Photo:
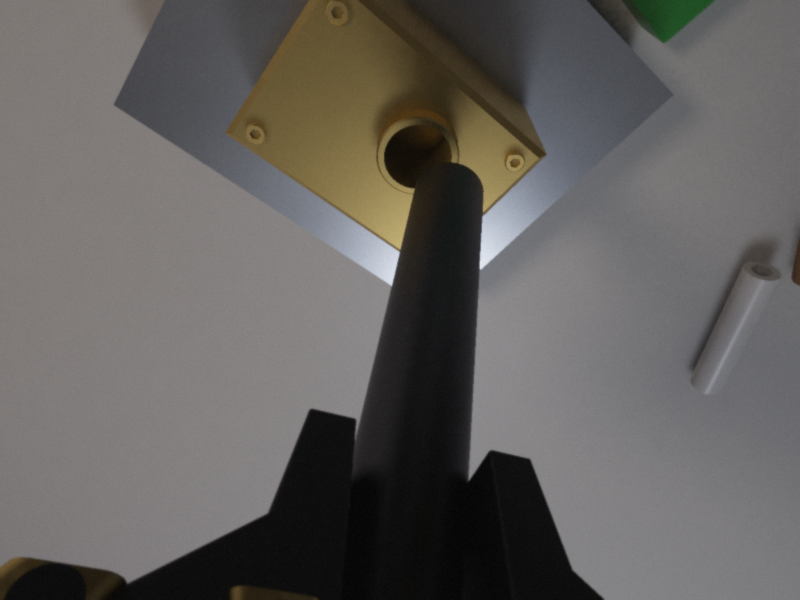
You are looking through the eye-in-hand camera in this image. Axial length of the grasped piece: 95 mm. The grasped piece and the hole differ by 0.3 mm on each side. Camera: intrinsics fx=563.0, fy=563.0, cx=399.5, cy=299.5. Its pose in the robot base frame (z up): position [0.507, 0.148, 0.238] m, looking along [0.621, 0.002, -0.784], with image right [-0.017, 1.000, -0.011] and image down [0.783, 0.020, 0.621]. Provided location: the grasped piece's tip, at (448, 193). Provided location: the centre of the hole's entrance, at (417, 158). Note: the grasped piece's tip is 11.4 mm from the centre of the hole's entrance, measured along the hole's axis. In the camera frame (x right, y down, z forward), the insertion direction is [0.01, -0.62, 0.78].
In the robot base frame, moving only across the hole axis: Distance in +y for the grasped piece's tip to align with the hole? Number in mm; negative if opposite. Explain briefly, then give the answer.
Move right ≈ -6.1 mm, along [-0.12, 0.99, 0.00]
Move away from the camera ≈ -3.5 mm, along [0.99, 0.12, 0.00]
y: -6.1 × 0.99 + -3.5 × 0.12 = -6.5 mm
Final answer: -6.5
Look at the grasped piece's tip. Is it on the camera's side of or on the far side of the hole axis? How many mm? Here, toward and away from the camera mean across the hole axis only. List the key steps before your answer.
Tip at (448, 193), hole at (417, 158)
Gap along the axis ≈ 11.4 mm
Pushed straight in, it lands at (446, 169)
Its miss has a component of 14.4 px away from the camera
Scale that way ≈ 4.16 px/mm
Offset = 14.4 / 4.16 = 3.5 mm
Final answer: Far side, 3.5 mm
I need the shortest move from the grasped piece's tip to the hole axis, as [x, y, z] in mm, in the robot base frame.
[-2.7, -6.5, 0.0]
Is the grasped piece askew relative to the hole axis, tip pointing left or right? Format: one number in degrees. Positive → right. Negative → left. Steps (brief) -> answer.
Tip at (448, 193)
50 mm back along its center line: (423, 371)
If it were straight, that would be at (469, 362)
The difference has a component of 46.5 px left
At about 7.08 px/mm, that's 46.5 / 7.08 = 6.6 mm
Its back end leans asin(6.6 / 50) = 8° that way, so its tip points right
Final answer: 8
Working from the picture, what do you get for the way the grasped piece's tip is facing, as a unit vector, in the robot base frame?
[-0.05, 0.13, -0.99]
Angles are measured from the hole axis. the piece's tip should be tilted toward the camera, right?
no
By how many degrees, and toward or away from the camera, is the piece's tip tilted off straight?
2 degrees, toward the camera.
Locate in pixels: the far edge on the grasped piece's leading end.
(450, 222)
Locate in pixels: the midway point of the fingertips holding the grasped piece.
(399, 479)
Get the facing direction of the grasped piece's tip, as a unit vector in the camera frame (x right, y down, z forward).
[0.14, -0.65, 0.75]
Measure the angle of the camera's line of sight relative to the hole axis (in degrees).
24 degrees
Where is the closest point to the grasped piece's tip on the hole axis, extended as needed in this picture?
(418, 181)
